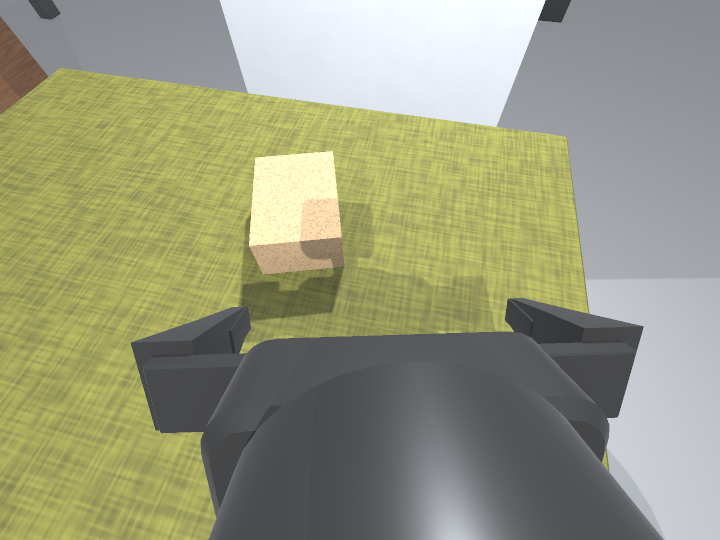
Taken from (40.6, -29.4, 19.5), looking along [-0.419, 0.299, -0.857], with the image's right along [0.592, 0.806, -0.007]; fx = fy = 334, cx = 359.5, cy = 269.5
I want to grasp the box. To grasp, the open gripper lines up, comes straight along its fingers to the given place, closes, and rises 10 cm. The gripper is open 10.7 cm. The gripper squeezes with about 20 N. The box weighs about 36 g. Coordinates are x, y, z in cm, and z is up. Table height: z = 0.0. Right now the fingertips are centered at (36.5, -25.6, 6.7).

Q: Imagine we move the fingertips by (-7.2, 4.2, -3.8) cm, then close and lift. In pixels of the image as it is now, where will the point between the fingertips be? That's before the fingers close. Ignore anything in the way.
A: (358, 218)

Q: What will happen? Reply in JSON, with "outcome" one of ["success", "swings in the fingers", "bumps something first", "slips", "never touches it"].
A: {"outcome": "bumps something first"}

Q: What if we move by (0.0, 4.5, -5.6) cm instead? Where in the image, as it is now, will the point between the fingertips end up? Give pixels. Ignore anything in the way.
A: (433, 310)

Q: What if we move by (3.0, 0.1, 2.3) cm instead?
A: (441, 352)
